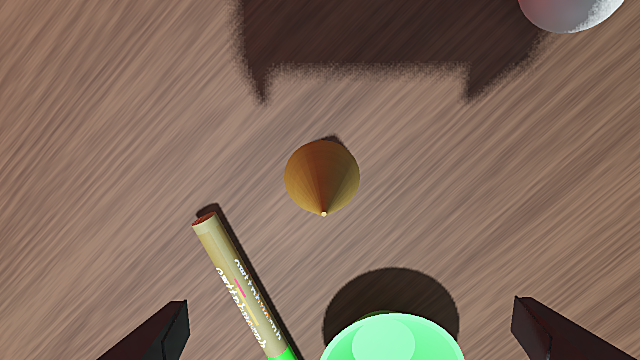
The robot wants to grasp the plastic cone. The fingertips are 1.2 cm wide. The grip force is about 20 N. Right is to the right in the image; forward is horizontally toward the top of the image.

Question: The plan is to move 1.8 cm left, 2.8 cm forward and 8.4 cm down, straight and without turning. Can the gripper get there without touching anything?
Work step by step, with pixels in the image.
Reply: Path of the gripper's tip: [350, 315] to [300, 162]
Height above the table: 13.6 cm to 5.1 cm
Nothing is in the way.
Answer: Yes
